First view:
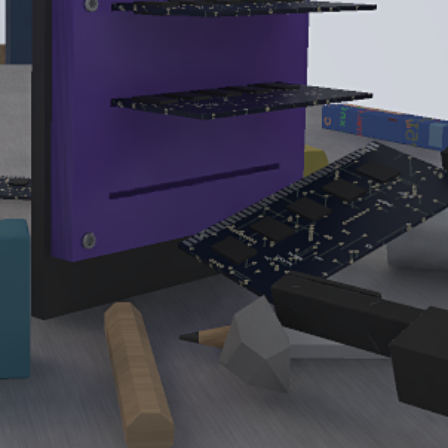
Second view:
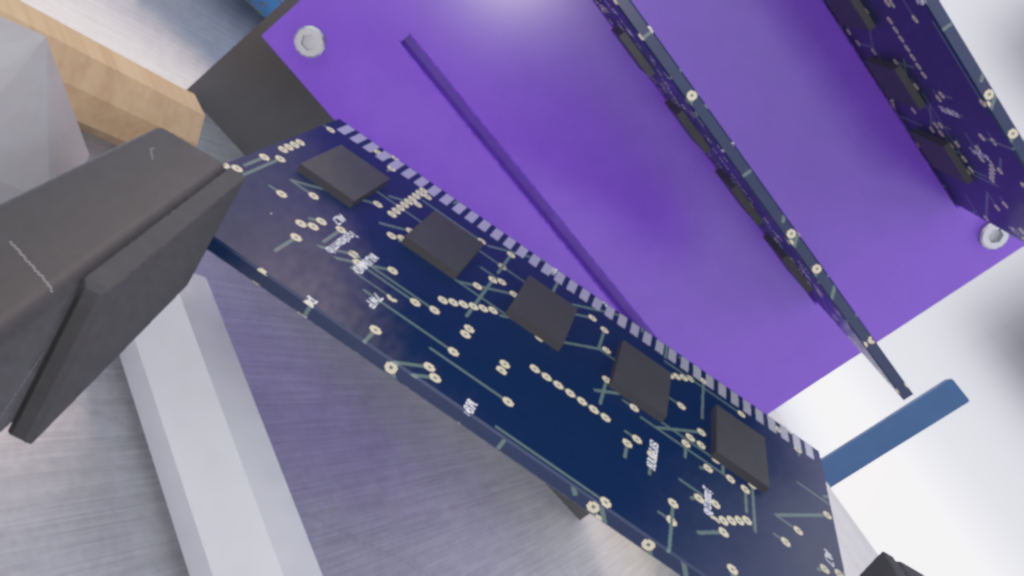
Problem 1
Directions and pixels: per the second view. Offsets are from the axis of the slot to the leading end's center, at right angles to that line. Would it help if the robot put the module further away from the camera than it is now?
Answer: Yes
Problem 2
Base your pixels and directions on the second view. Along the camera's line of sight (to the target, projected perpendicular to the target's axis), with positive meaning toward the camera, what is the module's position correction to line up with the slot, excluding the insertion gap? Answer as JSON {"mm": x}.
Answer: {"mm": -1}
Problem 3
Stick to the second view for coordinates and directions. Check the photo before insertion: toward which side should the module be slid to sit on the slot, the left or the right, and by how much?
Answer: The left, 1 mm
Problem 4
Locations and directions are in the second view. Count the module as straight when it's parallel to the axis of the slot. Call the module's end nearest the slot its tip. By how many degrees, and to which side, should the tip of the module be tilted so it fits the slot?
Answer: 12° to the left
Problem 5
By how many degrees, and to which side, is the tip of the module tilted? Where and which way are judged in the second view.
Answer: 12° to the right
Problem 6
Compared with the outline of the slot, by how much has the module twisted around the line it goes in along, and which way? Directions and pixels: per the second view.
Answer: Anticlockwise, 19°.
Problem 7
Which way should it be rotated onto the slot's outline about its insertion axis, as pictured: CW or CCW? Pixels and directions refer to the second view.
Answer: CW
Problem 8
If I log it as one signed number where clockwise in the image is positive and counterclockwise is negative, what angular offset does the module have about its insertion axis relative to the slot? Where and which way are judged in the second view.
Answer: -19°
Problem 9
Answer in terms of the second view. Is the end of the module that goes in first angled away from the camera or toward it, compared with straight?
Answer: away
